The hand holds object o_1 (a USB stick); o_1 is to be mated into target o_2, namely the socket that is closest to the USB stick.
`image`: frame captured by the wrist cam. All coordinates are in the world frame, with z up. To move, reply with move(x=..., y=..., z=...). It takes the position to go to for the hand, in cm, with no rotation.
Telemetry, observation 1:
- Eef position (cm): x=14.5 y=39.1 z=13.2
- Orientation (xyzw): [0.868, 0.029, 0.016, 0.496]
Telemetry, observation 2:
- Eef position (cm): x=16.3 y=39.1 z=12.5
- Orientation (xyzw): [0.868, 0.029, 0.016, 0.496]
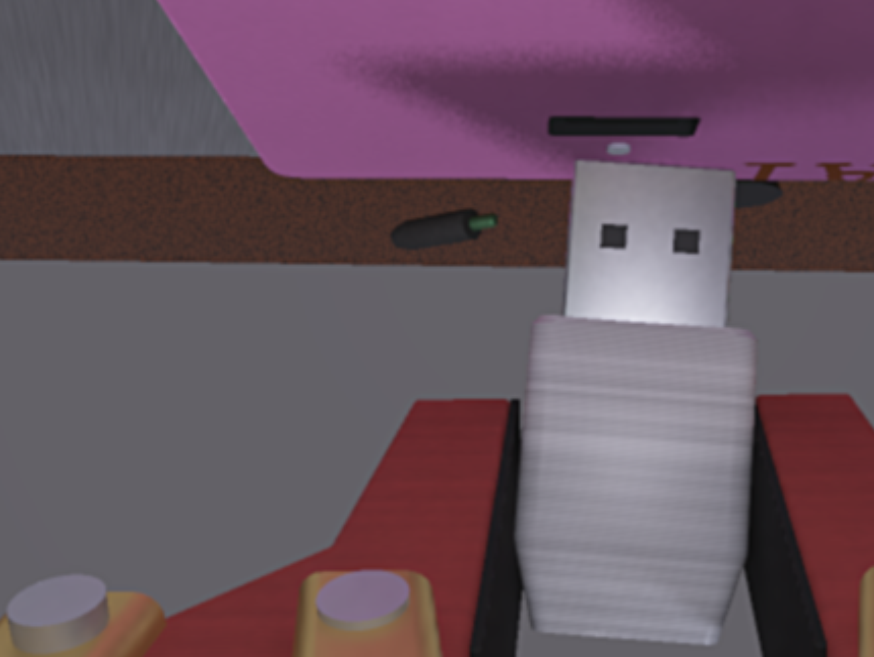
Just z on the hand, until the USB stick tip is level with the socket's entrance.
move(x=16.3, y=39.1, z=11.9)
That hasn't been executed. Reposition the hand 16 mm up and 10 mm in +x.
move(x=17.3, y=39.1, z=14.1)
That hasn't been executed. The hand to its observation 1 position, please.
move(x=14.5, y=39.1, z=13.2)
